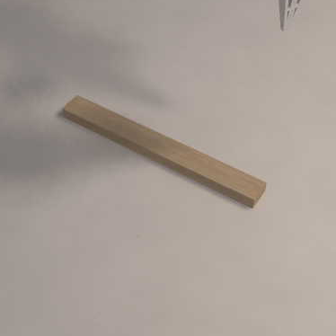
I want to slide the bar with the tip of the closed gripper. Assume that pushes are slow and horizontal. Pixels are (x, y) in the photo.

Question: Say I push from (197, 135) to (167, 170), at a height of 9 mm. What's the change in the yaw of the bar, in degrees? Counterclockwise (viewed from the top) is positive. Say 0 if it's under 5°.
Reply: -20
